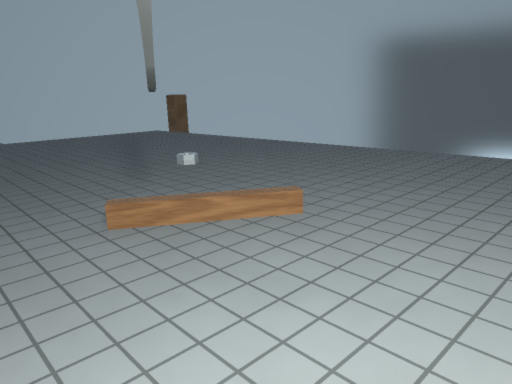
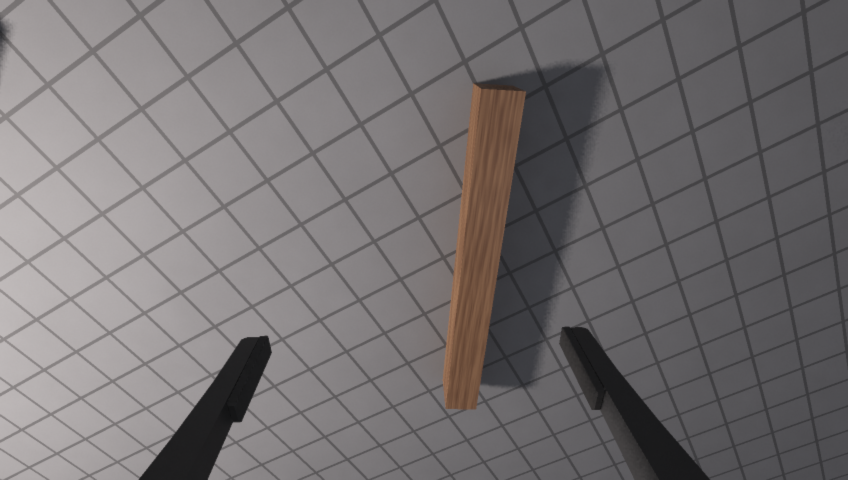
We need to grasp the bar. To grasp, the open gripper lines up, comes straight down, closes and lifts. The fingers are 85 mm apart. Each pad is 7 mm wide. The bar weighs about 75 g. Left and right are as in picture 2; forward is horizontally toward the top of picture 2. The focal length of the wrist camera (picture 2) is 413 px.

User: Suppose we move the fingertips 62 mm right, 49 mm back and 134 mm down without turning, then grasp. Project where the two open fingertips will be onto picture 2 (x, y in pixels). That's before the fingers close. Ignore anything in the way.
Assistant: (443, 262) and (575, 259)

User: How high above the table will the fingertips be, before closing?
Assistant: 5 mm

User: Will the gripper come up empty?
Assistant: No

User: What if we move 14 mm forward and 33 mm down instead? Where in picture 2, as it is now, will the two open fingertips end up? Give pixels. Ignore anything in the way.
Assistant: (292, 250) and (534, 244)

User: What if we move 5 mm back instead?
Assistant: (273, 356) and (557, 347)

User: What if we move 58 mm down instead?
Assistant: (312, 251) and (514, 246)

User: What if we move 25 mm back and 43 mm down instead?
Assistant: (312, 321) and (517, 315)

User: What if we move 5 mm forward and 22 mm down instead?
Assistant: (287, 289) and (541, 282)

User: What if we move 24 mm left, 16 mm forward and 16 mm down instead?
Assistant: (199, 269) and (475, 262)

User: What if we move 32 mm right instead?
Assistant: (380, 341) and (665, 332)

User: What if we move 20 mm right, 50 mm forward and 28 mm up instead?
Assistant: (289, 222) and (758, 211)
